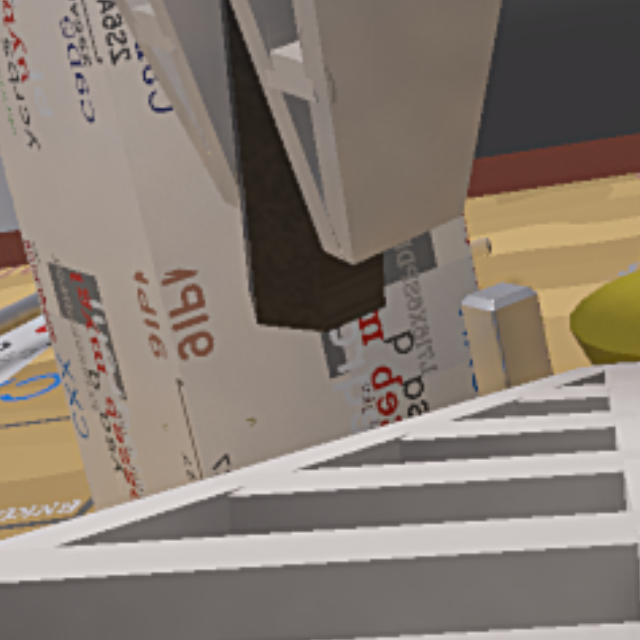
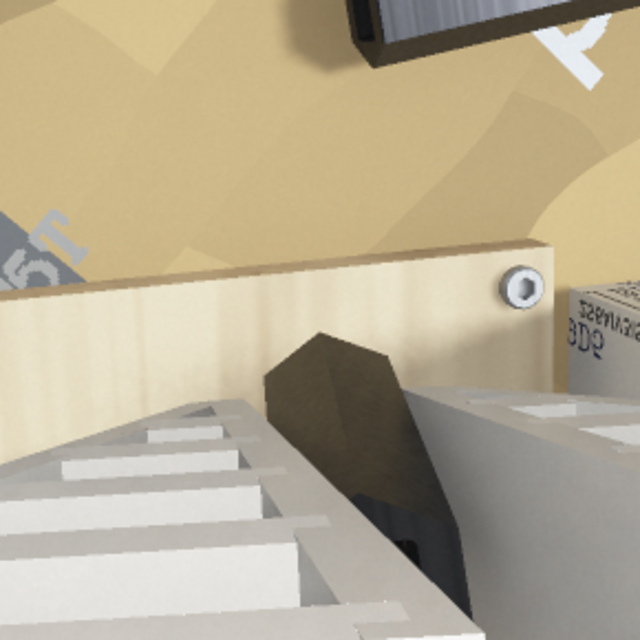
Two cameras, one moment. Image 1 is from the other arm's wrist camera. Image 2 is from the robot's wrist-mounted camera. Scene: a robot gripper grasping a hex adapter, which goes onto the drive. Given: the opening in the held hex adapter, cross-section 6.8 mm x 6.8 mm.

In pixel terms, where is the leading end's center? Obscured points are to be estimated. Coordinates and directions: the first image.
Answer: (316, 301)

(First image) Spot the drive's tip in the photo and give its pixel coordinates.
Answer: (497, 291)

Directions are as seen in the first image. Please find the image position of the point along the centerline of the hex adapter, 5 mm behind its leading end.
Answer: (313, 256)

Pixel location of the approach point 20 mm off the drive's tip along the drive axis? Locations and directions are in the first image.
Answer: (462, 111)

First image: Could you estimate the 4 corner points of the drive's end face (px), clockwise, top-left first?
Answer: (464, 295), (502, 281), (531, 286), (491, 301)

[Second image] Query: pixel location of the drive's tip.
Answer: (316, 566)

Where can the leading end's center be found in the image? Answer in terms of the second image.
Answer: (330, 398)

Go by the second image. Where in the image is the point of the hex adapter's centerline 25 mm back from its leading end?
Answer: (352, 494)

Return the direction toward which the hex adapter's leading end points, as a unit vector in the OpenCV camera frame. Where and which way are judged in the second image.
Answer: [0.09, -0.23, 0.97]

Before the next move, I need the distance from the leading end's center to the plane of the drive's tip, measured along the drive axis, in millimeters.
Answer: 5.6 mm

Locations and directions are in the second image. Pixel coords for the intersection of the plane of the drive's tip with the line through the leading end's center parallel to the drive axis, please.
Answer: (313, 383)

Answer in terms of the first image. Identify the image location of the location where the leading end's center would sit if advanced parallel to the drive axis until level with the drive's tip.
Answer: (328, 354)

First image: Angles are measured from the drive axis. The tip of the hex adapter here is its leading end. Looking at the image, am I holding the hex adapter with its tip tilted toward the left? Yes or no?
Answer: Yes

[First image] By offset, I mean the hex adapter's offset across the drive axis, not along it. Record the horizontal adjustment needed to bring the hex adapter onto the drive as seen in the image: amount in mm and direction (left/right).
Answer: 18.5 mm right

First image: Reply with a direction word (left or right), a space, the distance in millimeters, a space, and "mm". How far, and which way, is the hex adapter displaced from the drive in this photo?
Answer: left 18.5 mm

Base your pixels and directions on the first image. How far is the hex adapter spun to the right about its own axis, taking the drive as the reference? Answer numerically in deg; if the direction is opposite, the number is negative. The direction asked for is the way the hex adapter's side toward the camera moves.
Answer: 7.7

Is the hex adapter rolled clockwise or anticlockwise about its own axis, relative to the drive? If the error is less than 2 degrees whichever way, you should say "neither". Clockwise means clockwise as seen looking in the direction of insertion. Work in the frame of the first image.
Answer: anticlockwise

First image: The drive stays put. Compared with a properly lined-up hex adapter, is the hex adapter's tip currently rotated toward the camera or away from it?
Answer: The tip is rotated 12.3° away from the camera.

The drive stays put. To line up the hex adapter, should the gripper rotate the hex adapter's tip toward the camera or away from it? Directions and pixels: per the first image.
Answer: Rotate the tip 12.3° toward the camera.

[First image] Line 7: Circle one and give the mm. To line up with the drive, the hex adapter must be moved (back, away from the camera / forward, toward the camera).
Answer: Back, away from the camera, 10.0 mm
